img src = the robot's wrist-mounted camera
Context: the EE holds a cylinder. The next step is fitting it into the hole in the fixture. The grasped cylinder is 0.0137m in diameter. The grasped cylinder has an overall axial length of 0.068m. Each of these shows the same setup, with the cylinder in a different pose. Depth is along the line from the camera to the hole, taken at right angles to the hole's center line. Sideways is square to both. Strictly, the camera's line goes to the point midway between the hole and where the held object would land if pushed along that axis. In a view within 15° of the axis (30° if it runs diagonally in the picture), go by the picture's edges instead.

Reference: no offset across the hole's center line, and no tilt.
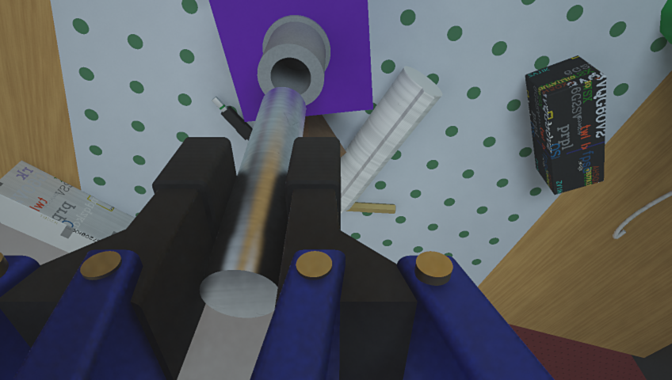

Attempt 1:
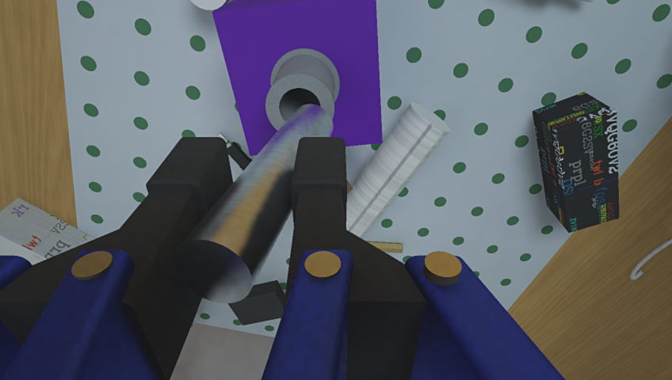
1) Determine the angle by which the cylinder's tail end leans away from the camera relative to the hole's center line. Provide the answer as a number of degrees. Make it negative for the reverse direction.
-0.4

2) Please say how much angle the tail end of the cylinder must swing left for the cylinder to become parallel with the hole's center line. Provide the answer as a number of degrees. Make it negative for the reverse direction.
-11.0
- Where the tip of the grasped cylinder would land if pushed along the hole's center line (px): (313, 109)
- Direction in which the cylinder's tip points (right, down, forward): [0.18, -0.50, 0.85]

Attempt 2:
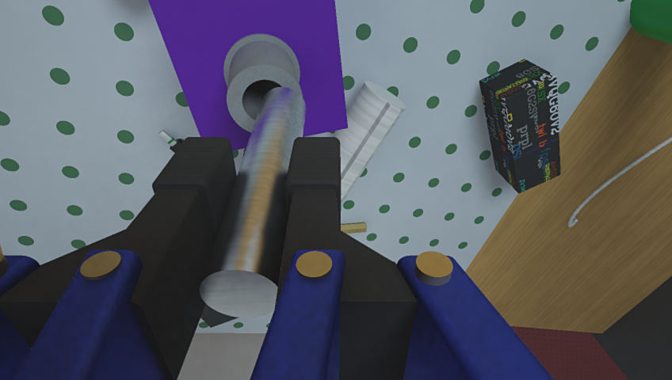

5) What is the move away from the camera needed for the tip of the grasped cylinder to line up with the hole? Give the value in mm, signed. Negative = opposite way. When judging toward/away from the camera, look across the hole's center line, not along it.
0

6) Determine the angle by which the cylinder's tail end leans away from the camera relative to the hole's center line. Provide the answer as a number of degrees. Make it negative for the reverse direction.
2.3

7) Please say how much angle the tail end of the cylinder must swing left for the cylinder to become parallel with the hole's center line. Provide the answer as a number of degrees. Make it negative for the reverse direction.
-11.1
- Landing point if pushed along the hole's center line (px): (282, 101)
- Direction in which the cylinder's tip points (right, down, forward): [0.00, -0.64, 0.77]

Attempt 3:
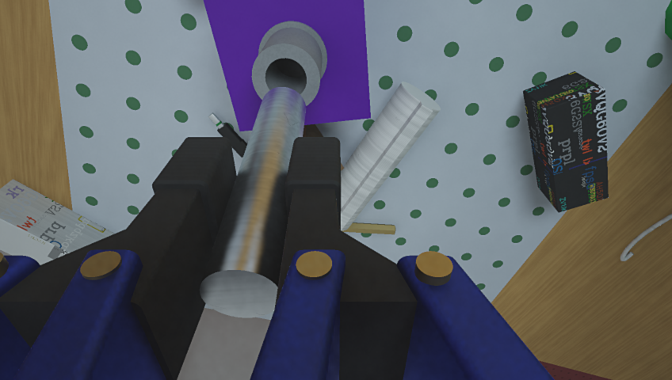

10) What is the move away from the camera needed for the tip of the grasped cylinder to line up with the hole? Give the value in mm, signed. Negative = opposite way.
-2

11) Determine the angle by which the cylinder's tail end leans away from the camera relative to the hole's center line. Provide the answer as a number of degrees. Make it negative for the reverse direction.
4.8

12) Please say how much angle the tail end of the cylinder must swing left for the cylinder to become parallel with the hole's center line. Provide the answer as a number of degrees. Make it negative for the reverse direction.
1.7
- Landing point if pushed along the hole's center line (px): (290, 86)
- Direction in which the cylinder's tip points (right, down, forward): [0.00, -0.64, 0.77]

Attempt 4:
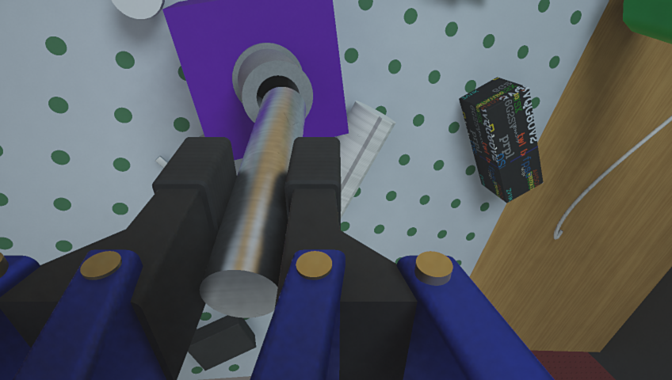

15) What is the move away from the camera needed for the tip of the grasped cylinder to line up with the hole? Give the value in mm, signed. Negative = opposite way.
0

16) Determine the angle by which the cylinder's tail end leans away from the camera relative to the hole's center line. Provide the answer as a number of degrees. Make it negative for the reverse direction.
3.3

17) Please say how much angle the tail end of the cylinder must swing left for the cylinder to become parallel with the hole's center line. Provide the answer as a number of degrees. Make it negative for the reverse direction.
-18.8
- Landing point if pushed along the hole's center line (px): (278, 98)
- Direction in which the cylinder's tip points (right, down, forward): [0.00, -0.64, 0.77]

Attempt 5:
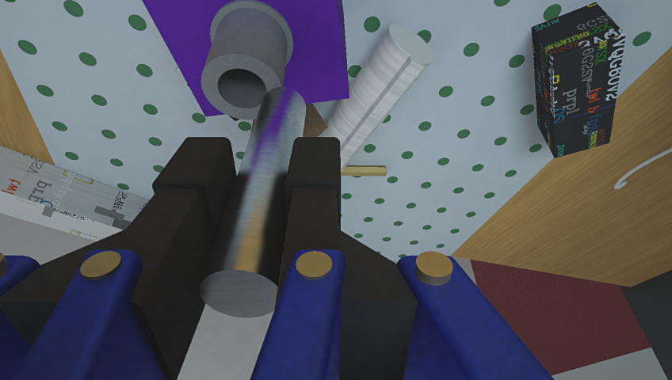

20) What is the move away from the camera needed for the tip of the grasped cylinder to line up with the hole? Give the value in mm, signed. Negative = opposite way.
-2

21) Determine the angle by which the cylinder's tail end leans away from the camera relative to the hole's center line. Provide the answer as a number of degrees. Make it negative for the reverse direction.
-11.8

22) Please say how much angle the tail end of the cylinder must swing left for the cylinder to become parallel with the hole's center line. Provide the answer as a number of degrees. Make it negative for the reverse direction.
-4.5
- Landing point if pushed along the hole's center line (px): (284, 104)
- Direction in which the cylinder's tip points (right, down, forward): [0.00, -0.64, 0.77]

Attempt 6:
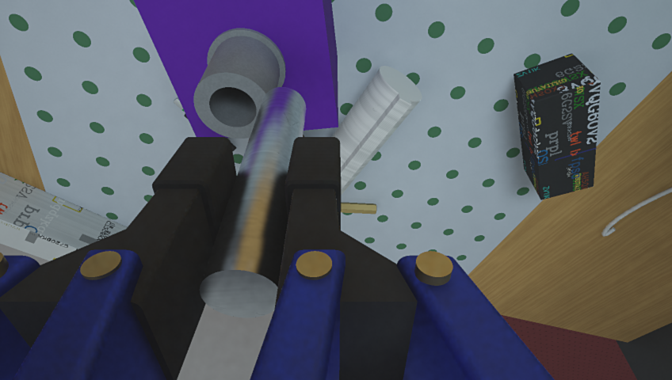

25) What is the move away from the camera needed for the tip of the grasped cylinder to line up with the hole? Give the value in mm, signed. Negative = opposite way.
6

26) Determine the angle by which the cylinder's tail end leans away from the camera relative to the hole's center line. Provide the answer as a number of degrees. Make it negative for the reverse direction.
-4.8

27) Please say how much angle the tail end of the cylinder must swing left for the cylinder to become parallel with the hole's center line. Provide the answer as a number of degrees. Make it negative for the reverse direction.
-2.0
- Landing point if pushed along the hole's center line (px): (284, 106)
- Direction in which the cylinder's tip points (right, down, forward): [0.00, -0.64, 0.77]

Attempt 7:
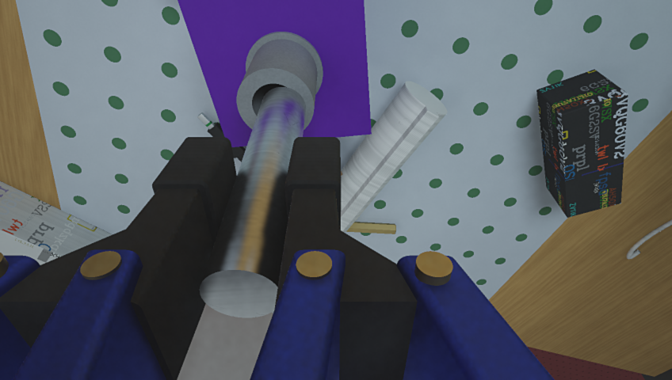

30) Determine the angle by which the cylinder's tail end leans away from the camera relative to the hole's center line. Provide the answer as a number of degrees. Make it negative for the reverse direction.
0.0

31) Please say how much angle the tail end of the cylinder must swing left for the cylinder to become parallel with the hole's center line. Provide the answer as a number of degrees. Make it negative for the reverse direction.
0.0
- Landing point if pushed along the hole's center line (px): (284, 107)
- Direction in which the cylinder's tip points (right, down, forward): [0.00, -0.64, 0.77]
